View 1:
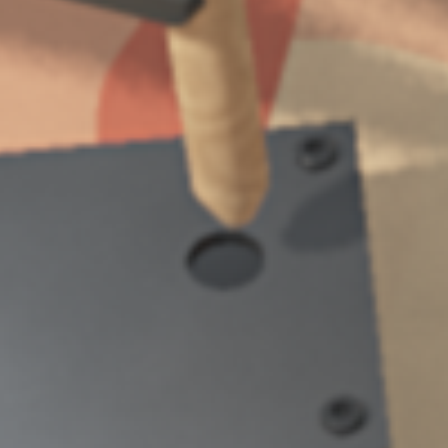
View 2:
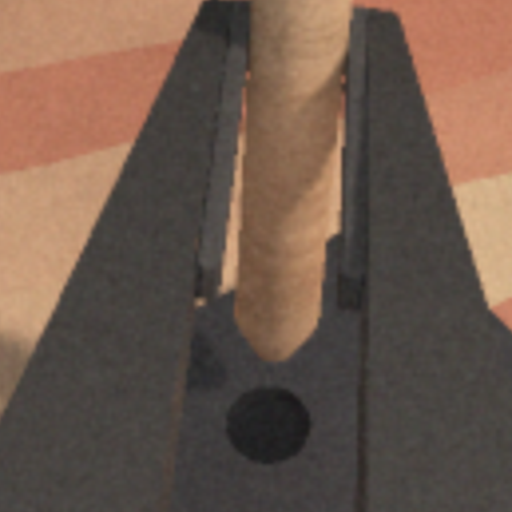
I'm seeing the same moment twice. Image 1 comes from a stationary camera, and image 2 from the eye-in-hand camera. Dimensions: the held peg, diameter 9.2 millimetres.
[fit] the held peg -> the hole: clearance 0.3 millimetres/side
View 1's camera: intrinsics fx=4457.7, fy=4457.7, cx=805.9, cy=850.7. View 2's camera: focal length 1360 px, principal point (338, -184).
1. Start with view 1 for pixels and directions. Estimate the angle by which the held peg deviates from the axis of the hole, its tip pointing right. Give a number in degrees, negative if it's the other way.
1

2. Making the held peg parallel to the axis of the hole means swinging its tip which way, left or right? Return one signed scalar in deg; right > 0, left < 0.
-1

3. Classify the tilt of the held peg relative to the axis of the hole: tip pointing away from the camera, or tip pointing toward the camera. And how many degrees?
1° toward
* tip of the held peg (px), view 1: (236, 211)
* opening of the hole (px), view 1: (225, 260)
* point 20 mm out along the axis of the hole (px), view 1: (210, 150)
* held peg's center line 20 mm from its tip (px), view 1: (218, 97)
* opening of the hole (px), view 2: (268, 423)
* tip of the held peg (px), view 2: (274, 343)
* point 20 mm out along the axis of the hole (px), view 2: (277, 309)
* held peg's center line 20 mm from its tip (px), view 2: (283, 223)
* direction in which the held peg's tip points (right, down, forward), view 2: [-0.08, 0.83, 0.55]
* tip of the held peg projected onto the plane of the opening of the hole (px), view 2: (269, 402)
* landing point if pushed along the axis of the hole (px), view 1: (244, 268)

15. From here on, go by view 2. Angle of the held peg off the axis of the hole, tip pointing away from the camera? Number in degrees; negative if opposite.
1
